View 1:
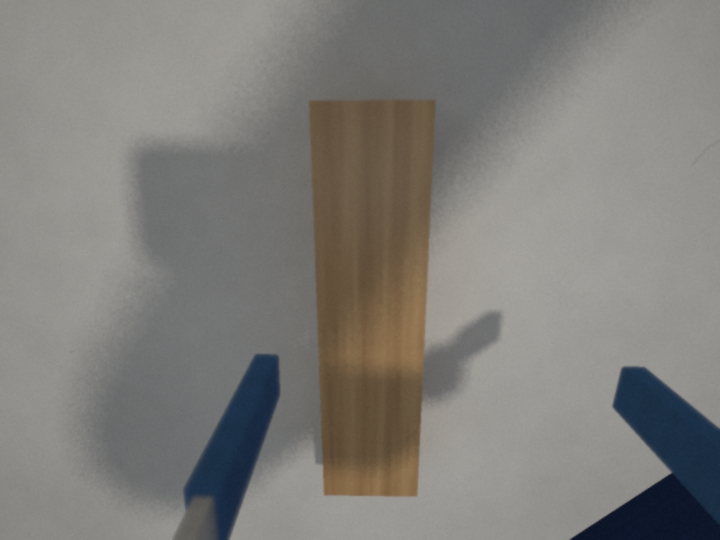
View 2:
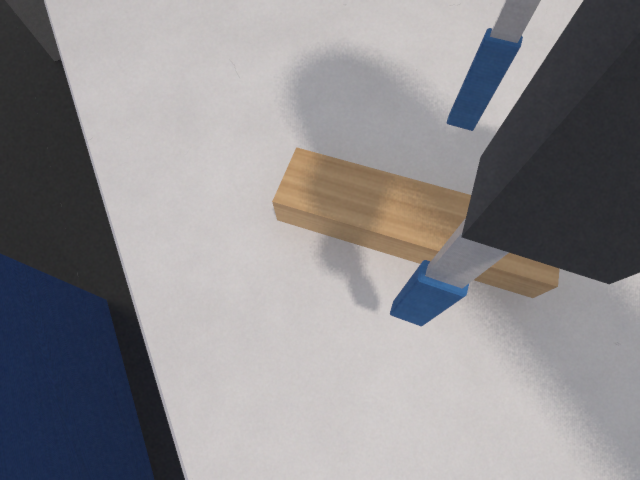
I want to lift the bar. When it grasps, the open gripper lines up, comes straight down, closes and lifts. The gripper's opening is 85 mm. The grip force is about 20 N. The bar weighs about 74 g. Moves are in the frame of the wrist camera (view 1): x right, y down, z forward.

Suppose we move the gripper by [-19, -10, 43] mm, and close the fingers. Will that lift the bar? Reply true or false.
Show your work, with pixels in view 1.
Open fingertips: [250, 316] and [489, 324]
Their height above the table: 19 mm
Way in: clear.
The fingers overlap it by 4 mm from their tips.
Width at the pads: 37 mm
Once gripped, the pads press on it head-on.
Weight: about 74 g
Center of mass: [371, 314], 1 mm horizontally from the middle of where it's gripped
The pads can hold that.
Answer: true

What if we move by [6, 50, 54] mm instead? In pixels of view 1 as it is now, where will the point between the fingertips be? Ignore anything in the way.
[433, 473]

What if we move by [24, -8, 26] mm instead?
[506, 335]
